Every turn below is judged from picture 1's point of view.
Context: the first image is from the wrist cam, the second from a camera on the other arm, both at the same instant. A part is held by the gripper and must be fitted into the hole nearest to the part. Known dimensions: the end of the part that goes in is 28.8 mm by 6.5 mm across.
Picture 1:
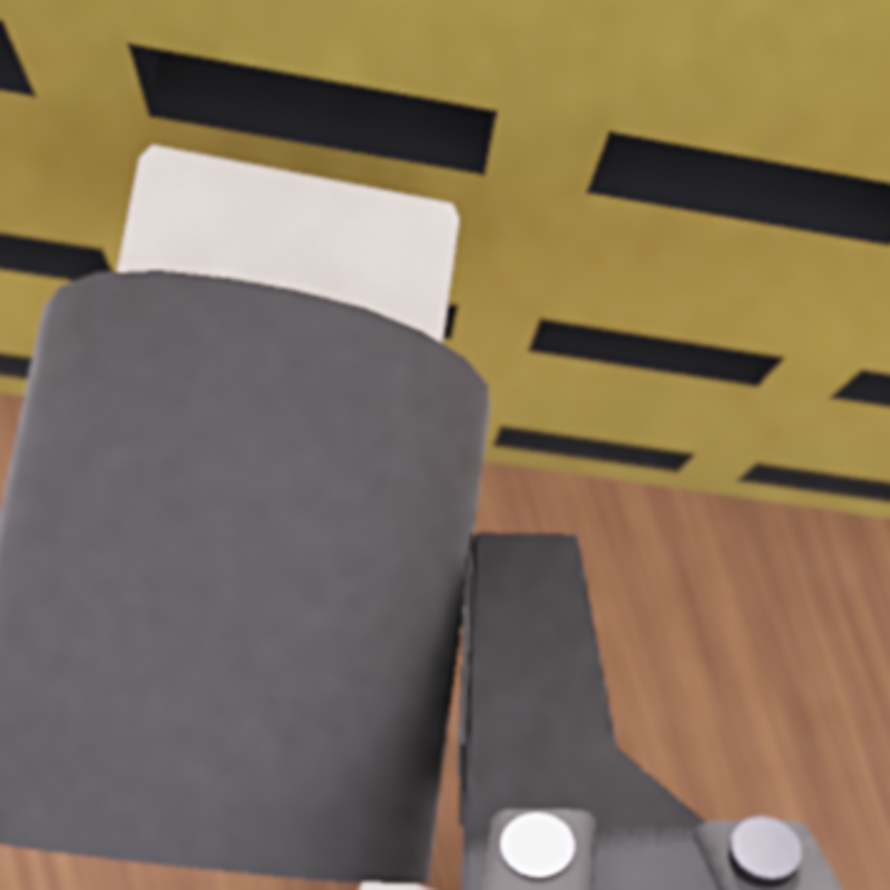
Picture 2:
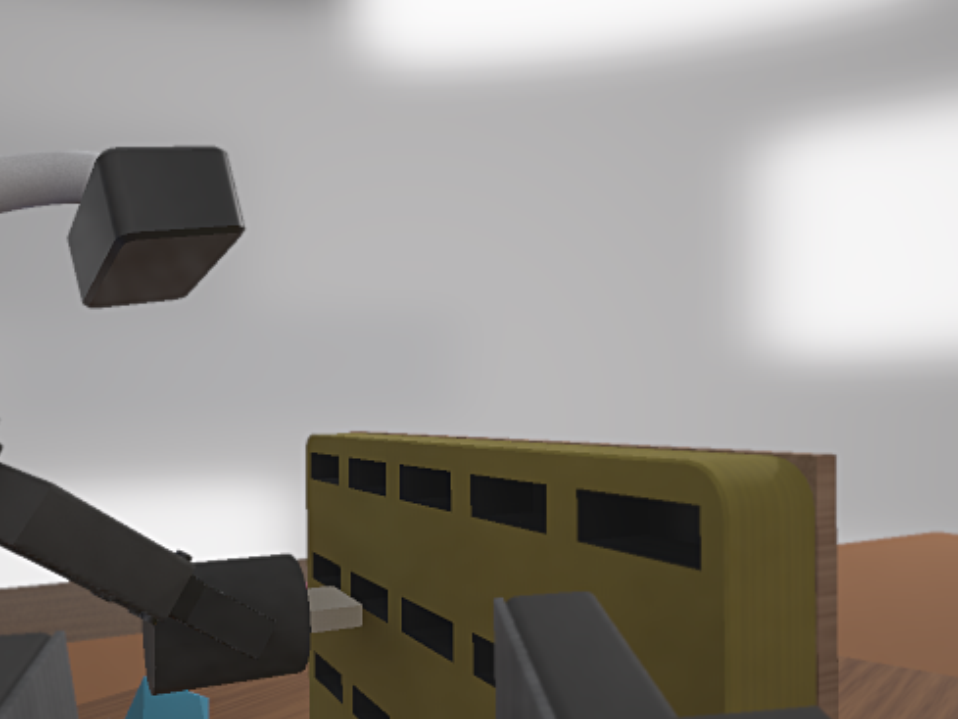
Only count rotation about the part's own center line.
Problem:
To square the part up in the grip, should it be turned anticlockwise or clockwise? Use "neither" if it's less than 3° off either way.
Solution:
anticlockwise
